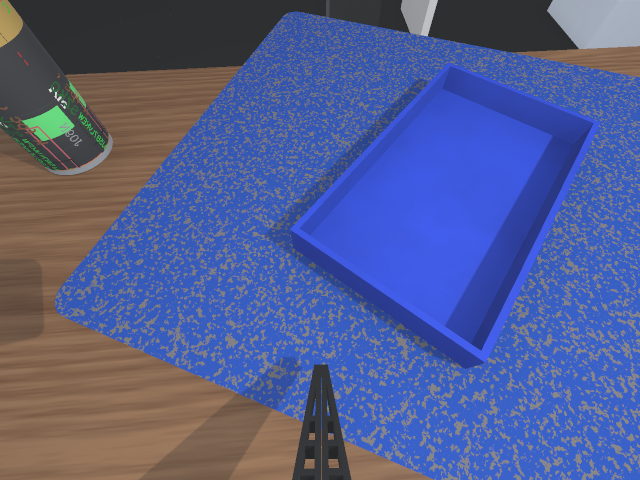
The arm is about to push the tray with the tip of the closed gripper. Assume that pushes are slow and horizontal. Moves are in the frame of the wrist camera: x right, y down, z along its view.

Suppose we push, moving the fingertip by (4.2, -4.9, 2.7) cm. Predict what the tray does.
It slides along with almost no turn.

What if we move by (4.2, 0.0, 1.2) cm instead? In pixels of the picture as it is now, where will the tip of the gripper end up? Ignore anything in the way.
(400, 360)

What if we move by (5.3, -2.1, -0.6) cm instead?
(432, 330)

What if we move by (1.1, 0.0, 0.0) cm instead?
(342, 369)

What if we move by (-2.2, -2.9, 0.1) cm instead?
(276, 310)
